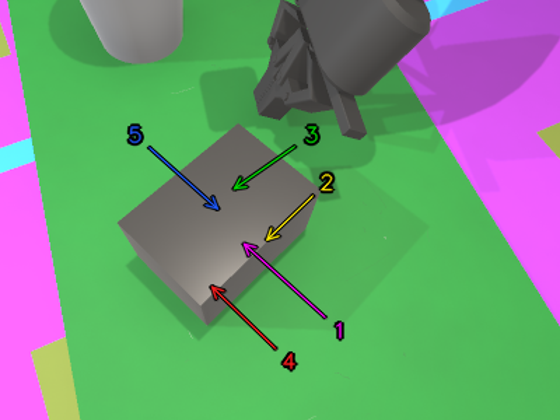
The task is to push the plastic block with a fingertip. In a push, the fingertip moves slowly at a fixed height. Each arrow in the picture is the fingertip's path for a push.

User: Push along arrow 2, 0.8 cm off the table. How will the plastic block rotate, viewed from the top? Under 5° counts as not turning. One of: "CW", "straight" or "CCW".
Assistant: CW
